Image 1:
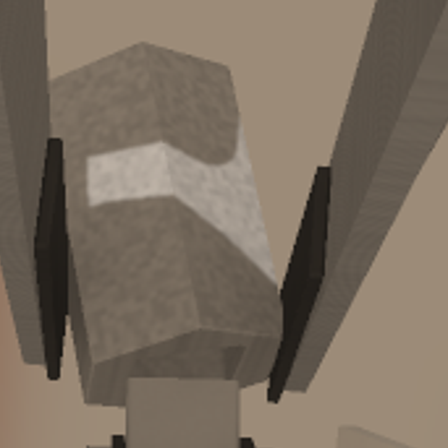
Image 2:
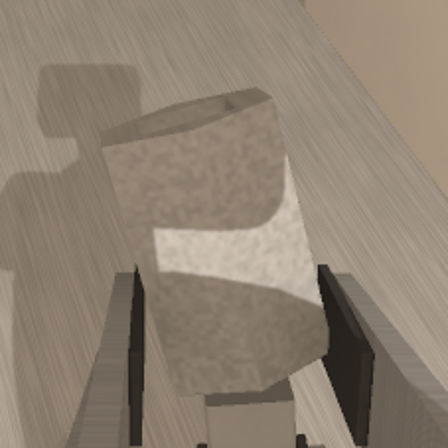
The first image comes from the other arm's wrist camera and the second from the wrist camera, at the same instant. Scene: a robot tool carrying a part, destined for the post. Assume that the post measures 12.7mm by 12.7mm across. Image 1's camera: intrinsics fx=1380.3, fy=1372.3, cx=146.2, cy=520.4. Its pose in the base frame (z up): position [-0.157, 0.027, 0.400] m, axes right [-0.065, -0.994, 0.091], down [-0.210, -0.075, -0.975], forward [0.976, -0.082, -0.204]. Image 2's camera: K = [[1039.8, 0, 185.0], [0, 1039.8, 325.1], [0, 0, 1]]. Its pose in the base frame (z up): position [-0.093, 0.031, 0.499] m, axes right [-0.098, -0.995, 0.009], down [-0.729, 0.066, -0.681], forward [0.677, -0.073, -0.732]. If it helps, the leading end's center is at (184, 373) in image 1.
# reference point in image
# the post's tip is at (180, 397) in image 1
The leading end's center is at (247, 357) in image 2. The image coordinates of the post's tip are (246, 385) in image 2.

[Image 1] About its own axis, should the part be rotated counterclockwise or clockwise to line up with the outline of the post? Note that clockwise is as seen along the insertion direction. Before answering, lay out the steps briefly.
Across its leading end, its midline runs from (88, 385) to (277, 361)
Matched to the post, that would run from (88, 388) to (279, 358)
So it's rolled about 5° counterclockwise
So: Clockwise
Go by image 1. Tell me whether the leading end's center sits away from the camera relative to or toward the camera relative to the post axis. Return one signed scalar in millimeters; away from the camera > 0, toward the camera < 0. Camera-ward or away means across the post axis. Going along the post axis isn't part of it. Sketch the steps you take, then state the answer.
Image 1: leading end at (184, 373), post at (180, 397)
Image 2: leading end at (247, 357), post at (246, 385)
Let g be the gap along the axis, d the offset away from image 1's camera, and s the offset to the right in image 1
s ≈ 0.4 mm
In image 1 it looks 2.9 mm out along the axis: 0.94 g - 0.34 d = 2.9
In image 2 it looks 4.1 mm out along the axis: 0.91 g + 0.4 d = 4.1
Solving: g = 3.7 mm, d = 1.8 mm
So: 1.8
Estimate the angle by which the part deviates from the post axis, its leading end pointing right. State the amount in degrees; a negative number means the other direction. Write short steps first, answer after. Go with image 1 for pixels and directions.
Leading end at (184, 373)
30 mm back along its center line: (139, 150)
If it were straight, that would be at (187, 147)
The difference has a component of 47.1 px left
At about 8.06 px/mm, that's 47.1 / 8.06 = 5.8 mm
Its tail end leans asin(5.8 / 30) = 11° that way, so its leading end points right
So: 11
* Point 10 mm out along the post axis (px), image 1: (181, 318)
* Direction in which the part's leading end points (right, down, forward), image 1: [0.18, 0.95, -0.25]
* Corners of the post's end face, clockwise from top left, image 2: (202, 372), (285, 366), (295, 400), (205, 407)
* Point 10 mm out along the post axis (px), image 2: (243, 321)
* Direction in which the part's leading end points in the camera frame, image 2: [0.26, 0.90, 0.34]
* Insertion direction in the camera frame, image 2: [0.07, 0.94, 0.35]
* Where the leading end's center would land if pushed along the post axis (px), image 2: (249, 381)
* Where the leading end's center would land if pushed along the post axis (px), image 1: (183, 402)
